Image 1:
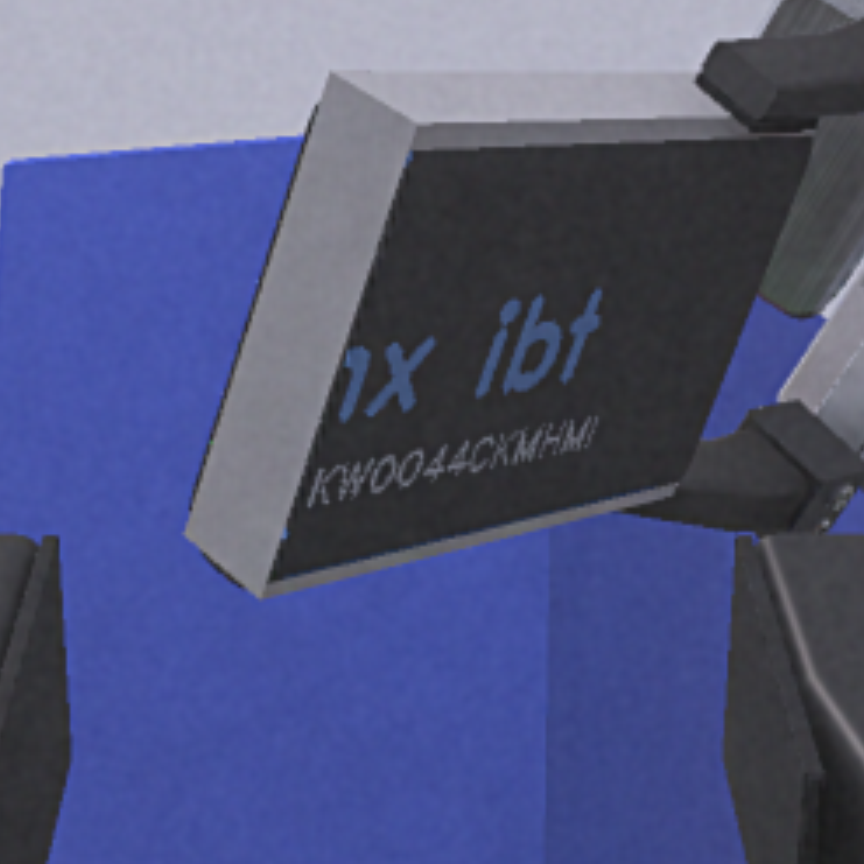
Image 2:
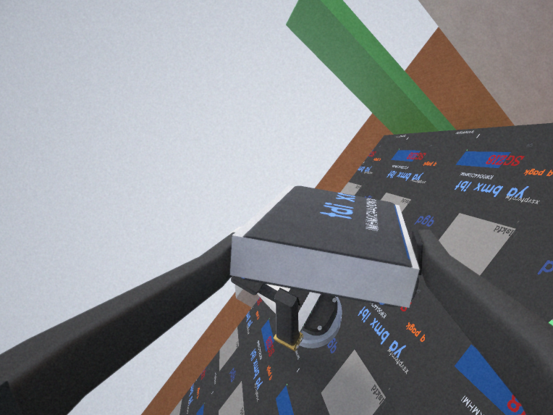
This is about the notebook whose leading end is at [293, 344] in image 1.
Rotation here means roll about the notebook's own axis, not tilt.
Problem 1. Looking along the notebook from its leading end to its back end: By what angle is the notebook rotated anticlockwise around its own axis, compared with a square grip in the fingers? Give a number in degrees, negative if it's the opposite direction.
12
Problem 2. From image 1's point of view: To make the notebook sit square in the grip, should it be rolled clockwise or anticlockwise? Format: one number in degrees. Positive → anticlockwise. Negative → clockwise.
-12
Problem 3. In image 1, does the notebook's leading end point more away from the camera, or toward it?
Toward
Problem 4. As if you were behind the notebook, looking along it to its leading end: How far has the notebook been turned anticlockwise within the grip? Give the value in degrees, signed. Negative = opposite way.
-12
